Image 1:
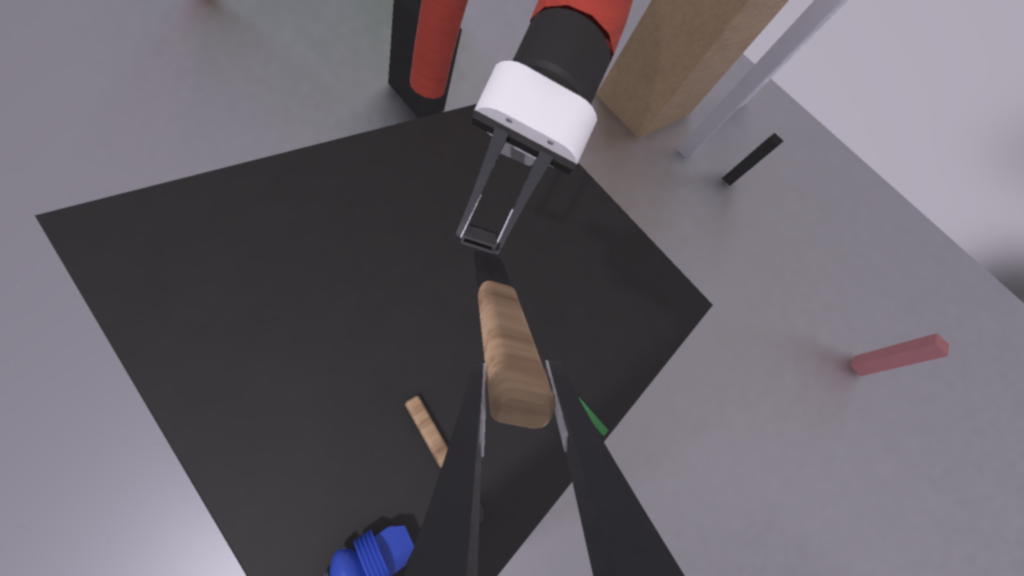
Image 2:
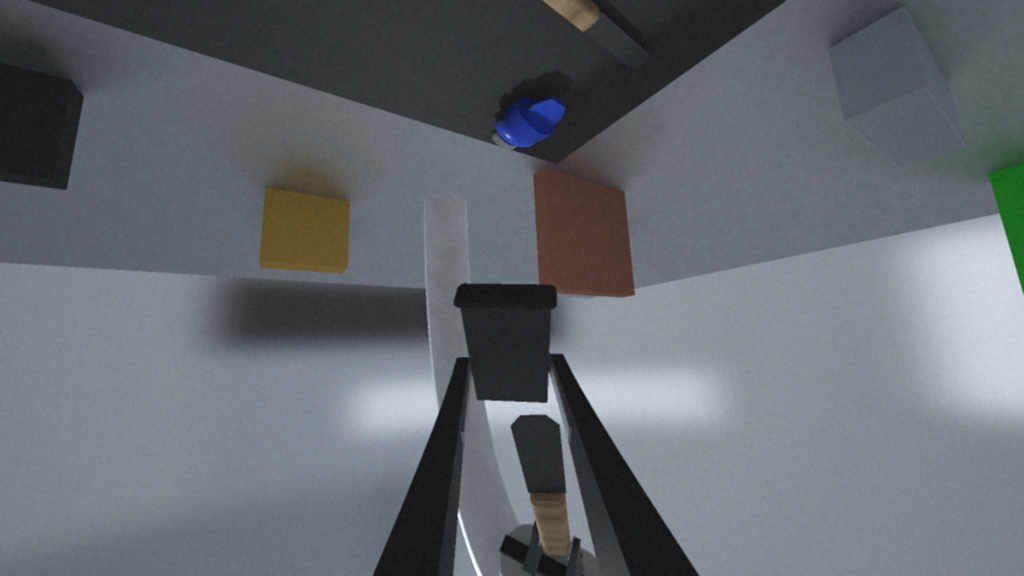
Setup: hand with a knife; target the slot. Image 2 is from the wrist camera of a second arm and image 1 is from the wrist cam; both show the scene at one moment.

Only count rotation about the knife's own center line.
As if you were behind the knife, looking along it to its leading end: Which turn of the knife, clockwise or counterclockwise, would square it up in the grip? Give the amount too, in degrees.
21.1° counterclockwise
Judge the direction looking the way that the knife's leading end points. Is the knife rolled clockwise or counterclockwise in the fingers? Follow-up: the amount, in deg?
21.1° clockwise
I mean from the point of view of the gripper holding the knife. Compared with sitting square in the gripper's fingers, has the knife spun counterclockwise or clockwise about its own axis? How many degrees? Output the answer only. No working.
21.1° clockwise
